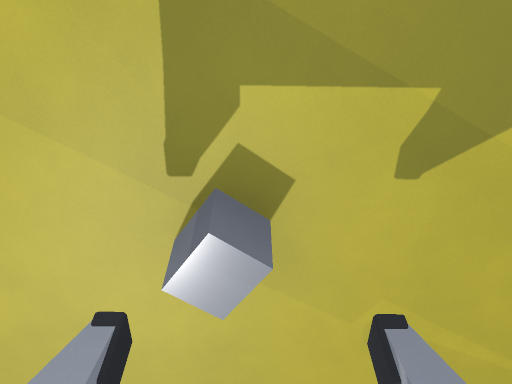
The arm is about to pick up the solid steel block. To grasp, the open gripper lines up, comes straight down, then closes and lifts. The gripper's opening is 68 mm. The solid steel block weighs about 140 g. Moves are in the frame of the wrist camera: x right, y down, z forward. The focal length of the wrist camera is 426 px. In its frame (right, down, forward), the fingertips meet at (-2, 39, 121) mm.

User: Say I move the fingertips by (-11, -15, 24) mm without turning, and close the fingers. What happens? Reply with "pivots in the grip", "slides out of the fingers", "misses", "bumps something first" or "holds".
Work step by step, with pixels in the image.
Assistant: Open fingertips: (117, 262) and (317, 264)
Their height above the table: 18 mm
Way in: clear.
The fingers overlap it by 9 mm from their tips.
Width at the pads: 35 mm
Once gripped, the pads press on it head-on.
Weight: about 140 g
Center of mass: (219, 253), 1 mm horizontally from the middle of where it's gripped
The pads can hold that.
Answer: holds

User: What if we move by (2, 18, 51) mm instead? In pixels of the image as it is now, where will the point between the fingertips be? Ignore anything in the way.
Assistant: (256, 332)

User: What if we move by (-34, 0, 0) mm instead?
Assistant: (130, 328)

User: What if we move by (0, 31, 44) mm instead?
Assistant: (251, 371)

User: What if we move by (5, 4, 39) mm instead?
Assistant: (264, 305)
